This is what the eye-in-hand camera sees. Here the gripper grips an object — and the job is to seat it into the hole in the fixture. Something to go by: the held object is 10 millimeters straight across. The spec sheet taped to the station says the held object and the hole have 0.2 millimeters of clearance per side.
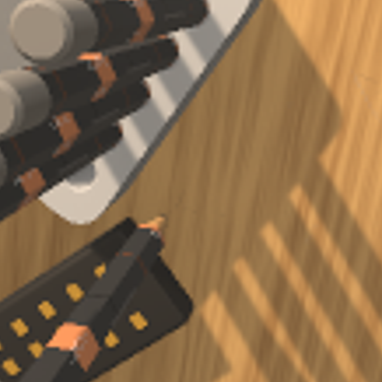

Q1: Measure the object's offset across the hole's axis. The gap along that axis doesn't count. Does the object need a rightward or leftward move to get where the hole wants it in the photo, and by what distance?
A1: Leftward, 26 mm

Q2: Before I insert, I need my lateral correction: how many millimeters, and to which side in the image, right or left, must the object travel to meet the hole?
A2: 26 mm, left

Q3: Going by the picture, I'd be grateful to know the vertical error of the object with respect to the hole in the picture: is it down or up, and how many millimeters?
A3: Down, 12 mm

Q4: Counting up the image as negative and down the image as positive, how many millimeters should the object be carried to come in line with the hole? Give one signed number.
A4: -12 mm

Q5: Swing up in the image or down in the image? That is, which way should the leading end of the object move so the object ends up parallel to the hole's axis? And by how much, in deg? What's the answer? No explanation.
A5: 1.3° down
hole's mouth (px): [78, 172]
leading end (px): [165, 216]
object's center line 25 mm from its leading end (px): [146, 242]
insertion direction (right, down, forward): [0.10, -0.28, 0.95]
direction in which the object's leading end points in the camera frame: [0.08, -0.30, 0.95]
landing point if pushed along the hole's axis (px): [166, 214]
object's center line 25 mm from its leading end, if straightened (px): [144, 240]
